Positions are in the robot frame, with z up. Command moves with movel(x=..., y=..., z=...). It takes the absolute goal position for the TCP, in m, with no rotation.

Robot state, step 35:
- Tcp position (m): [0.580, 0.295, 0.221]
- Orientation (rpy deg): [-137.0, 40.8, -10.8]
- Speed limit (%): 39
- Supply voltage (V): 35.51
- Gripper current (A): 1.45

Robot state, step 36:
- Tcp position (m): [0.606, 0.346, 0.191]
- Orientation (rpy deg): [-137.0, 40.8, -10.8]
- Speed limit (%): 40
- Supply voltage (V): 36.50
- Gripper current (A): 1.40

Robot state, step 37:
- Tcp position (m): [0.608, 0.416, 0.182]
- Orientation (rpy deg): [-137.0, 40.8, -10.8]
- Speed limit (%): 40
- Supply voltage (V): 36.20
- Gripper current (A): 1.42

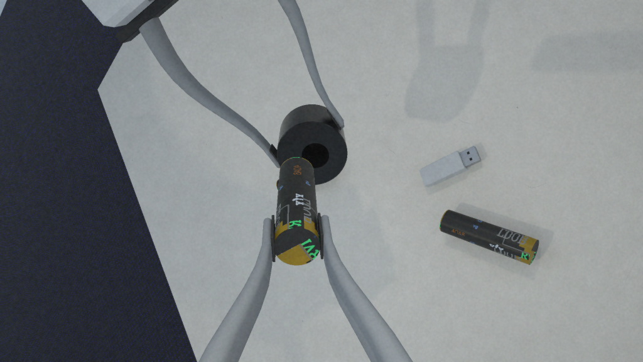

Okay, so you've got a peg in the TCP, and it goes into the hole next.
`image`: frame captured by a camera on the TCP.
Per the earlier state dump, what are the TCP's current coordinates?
[0.608, 0.416, 0.182]
